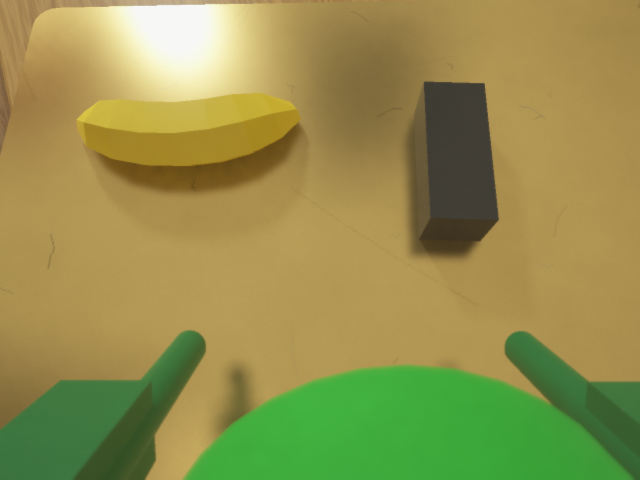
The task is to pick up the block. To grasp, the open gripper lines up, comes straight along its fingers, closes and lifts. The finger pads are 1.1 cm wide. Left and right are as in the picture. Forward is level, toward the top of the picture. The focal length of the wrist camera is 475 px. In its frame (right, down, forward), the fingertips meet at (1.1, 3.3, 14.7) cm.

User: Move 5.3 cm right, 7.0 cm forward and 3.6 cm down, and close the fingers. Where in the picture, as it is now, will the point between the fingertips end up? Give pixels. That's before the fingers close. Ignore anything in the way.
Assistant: (468, 194)

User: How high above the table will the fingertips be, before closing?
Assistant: 0.7 cm

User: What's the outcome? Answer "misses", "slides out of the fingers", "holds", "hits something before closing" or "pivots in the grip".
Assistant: holds

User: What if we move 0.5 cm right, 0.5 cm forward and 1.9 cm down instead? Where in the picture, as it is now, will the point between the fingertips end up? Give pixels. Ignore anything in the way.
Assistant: (364, 339)

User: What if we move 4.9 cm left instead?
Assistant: (197, 346)

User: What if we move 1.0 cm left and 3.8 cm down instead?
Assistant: (322, 361)

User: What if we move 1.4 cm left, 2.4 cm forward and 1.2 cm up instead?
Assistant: (310, 260)

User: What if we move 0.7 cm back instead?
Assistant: (355, 369)
